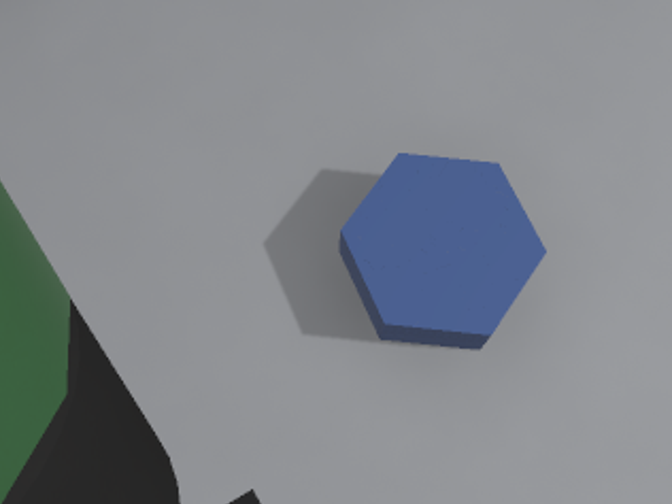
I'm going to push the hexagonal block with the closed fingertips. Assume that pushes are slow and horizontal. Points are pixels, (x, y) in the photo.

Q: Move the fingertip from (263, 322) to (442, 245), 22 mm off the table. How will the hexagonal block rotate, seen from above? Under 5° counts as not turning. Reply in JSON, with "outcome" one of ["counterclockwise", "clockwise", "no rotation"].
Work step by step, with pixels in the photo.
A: In the photo, it goes mostly right.
The center of mass is at (439, 251). Projected to the push's height, it's at (441, 245).
The push's line passes through the center of mass.
Pushing right, through the center of mass, slides it with almost no turn.
Answer: {"outcome": "no rotation"}
